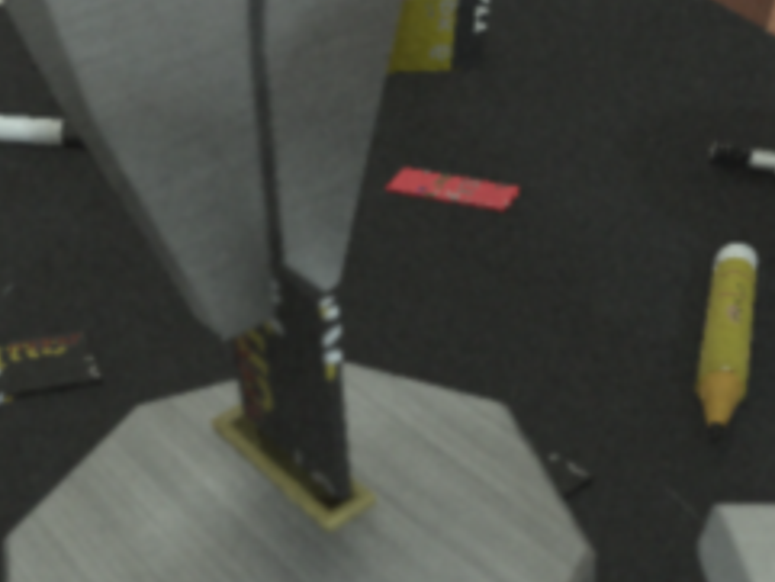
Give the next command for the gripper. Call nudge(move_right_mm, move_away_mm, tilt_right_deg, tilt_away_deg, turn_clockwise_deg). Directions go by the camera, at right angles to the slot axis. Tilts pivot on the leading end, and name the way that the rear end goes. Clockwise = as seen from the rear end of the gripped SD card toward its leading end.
nudge(-1.1, 0.6, -3, 0, 0)
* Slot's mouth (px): [287, 454]
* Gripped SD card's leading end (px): [295, 452]
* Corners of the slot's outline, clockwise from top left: [227, 419], [250, 406], [354, 494], [330, 509]
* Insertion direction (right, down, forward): [0.16, 0.72, 0.68]
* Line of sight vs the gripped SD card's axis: 48°
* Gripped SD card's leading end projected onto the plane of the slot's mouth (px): [295, 455]
